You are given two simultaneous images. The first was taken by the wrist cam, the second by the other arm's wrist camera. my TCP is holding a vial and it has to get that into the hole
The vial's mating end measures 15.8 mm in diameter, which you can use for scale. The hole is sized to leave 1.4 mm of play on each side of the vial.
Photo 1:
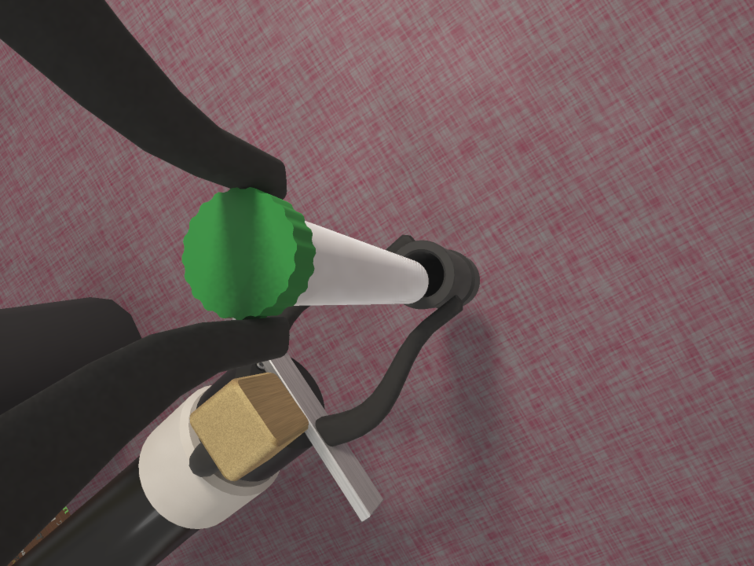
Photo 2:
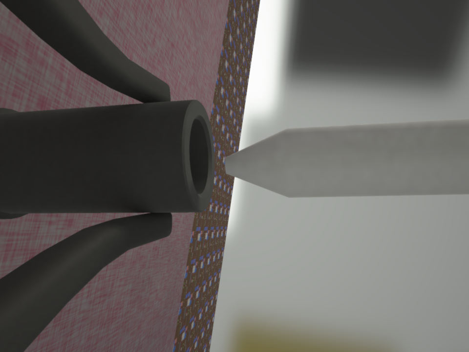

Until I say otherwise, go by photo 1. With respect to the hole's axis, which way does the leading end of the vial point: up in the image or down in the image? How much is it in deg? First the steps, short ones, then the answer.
Leading end at [415, 283]
50 mm back along its center line: [375, 276]
If it were straight, that would be at [374, 278]
The difference has a component of 2.2 px up in the image
At about 3.55 px/mm, that's 2.2 / 3.55 = 0.6 mm
Its back end leans asin(0.6 / 50) = 1° that way, so its leading end points down in the image
Final answer: down, 1 degree

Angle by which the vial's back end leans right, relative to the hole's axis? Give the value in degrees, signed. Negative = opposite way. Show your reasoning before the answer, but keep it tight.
Leading end at [415, 283]
50 mm back along its center line: [375, 276]
If it were straight, that would be at [374, 278]
The difference has a component of 1.3 px right
At about 3.37 px/mm, that's 1.3 / 3.37 = 0.4 mm
Its back end leans asin(0.4 / 50) = 0° that way
Final answer: 0

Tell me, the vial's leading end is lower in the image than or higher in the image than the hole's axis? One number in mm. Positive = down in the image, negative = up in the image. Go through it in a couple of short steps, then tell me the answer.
Leading end at [415, 283], hole at [420, 274]
Gap along the axis ≈ 6.5 mm
Pushed straight in, it lands at [419, 283]
Its miss has a component of 8.9 px down in the image
Scale that way ≈ 2.52 px/mm
Offset = 8.9 / 2.52 = 3.5 mm
Final answer: 3.5

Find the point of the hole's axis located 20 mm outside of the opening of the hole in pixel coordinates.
[407, 272]

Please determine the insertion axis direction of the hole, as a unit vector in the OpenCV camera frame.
[0.31, 0.03, 0.95]

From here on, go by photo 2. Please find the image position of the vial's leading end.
[226, 165]

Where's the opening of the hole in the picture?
[202, 156]

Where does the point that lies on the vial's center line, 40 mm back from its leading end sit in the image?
[409, 158]

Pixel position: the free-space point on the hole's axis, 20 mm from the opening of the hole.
[284, 153]

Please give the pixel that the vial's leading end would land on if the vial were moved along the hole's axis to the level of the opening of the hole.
[199, 166]
